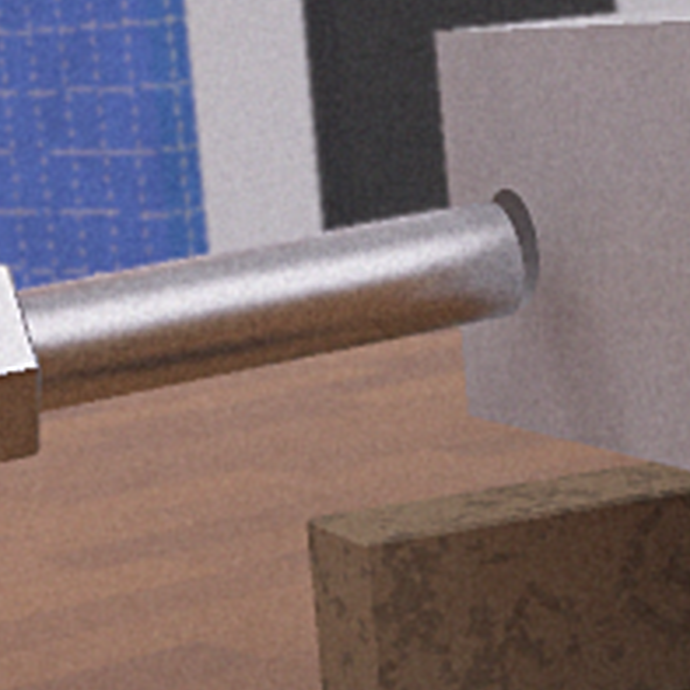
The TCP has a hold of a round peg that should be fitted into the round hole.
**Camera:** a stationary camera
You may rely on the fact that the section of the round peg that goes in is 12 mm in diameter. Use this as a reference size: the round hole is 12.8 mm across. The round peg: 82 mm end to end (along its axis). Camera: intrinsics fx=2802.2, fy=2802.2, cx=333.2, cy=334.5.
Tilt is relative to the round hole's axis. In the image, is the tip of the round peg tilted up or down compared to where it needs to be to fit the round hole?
up
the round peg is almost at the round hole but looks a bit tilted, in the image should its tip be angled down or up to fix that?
its tip should be angled down.
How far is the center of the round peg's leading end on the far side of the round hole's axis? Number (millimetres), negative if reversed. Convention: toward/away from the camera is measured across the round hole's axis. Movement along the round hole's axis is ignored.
-9.3
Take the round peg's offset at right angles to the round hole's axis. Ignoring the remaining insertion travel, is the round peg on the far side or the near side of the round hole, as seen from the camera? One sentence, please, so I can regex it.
It is on the near side.
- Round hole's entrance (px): [511, 248]
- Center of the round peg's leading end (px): [497, 259]
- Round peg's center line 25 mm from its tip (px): [271, 303]
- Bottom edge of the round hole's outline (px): [519, 308]
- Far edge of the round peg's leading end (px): [473, 262]
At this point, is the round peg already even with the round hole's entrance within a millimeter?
No
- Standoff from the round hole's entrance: 6.2 mm
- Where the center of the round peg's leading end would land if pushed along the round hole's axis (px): [551, 251]
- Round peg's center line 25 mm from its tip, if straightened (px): [270, 289]
